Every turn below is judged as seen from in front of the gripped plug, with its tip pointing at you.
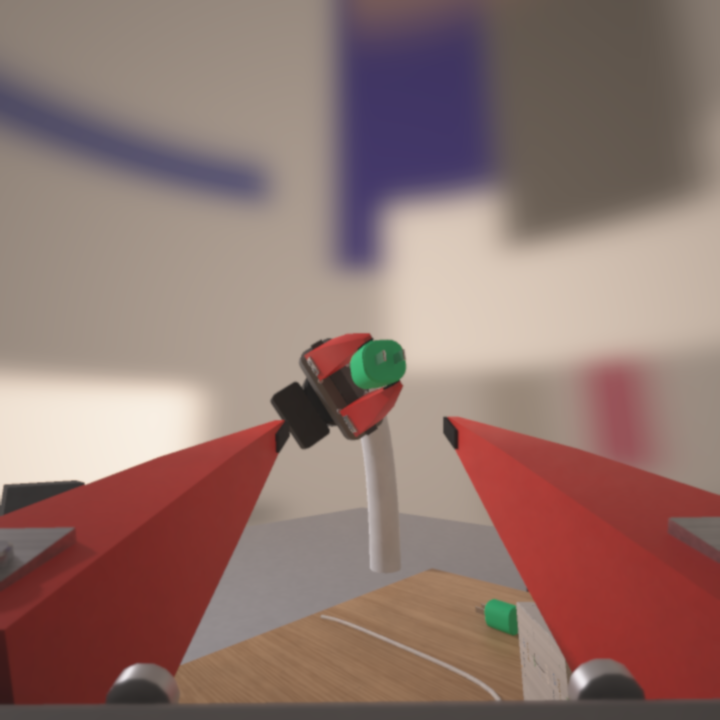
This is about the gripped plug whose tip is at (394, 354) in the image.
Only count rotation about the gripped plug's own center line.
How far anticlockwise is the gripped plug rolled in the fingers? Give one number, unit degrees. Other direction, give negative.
-26
